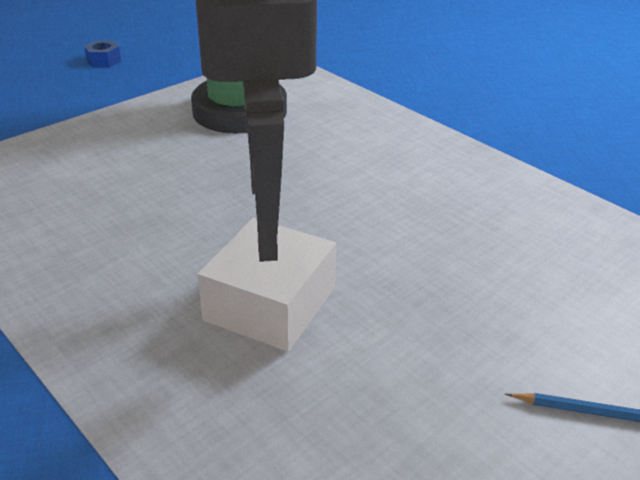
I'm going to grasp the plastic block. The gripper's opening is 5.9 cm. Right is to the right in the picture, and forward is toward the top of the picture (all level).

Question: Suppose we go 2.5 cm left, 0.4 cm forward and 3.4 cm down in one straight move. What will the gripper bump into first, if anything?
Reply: The plastic block
